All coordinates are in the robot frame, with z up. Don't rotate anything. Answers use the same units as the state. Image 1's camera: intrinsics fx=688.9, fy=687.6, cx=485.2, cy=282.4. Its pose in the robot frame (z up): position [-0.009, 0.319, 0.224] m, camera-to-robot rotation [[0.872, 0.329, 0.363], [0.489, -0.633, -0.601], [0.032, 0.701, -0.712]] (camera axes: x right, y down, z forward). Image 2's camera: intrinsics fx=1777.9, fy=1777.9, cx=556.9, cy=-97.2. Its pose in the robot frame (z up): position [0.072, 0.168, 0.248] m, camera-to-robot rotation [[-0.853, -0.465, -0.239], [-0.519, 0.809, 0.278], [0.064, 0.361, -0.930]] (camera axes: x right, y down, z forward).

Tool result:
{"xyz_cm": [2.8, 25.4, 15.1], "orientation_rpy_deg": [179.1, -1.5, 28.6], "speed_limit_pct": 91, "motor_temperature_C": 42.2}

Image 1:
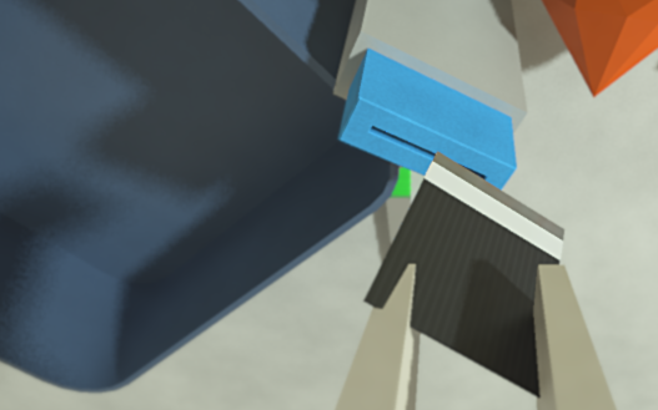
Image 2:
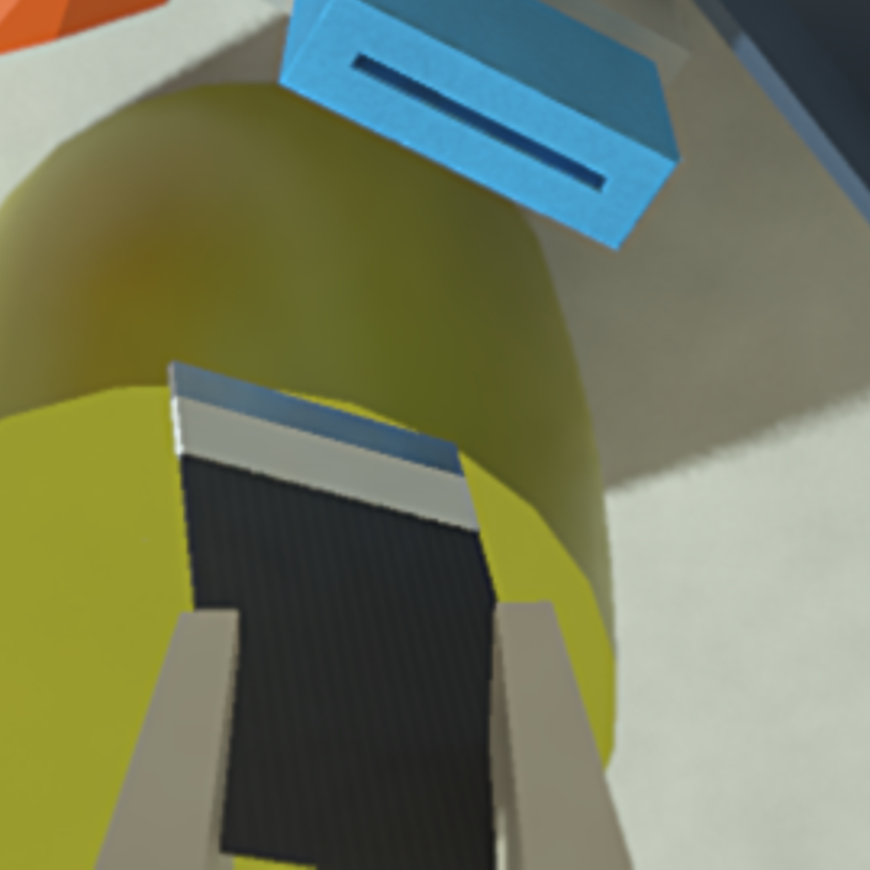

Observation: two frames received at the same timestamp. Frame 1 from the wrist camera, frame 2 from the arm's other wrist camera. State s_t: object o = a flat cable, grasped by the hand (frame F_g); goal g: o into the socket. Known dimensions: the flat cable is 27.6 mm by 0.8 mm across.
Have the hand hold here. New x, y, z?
[2.8, 25.4, 15.1]
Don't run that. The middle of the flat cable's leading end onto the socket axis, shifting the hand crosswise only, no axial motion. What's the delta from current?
[-0.7, -1.7, 0.0]
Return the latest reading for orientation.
[179.1, -1.5, 28.6]
